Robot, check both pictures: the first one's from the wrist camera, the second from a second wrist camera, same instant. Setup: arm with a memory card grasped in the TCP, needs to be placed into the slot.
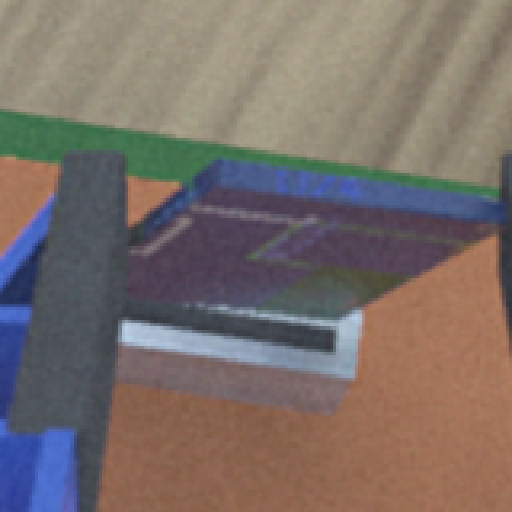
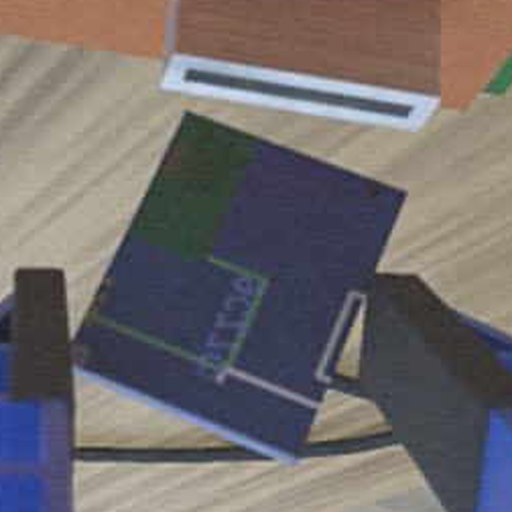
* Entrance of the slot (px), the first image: (202, 320)
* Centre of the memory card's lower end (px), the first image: (209, 295)
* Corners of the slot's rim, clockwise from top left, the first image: (70, 286), (338, 328), (335, 354), (65, 312)
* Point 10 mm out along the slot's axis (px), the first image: (209, 287)
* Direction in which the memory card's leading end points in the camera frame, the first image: [-0.40, 0.37, 0.84]
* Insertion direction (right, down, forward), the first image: [-0.10, 0.43, 0.90]
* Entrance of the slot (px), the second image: (298, 93)
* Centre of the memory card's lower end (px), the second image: (294, 154)
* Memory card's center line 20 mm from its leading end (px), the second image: (222, 311)
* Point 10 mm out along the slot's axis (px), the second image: (294, 175)
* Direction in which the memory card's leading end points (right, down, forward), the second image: [0.43, -0.83, 0.35]
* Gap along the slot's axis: 8 mm
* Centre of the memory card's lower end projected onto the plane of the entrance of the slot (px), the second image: (297, 93)
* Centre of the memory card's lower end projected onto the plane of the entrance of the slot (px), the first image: (204, 320)
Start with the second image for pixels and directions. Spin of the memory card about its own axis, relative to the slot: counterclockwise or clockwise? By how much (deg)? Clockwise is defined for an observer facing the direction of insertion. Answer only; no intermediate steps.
8° counterclockwise
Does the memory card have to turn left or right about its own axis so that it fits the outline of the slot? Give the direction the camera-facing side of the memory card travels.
Right
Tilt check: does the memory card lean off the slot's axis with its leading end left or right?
Right
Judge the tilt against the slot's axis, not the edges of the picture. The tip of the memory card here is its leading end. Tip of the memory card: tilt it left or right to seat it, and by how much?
Left by 18°
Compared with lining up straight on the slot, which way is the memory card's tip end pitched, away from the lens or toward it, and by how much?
Away from the lens, 5°
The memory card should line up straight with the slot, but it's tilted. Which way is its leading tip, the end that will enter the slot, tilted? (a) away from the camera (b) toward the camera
a
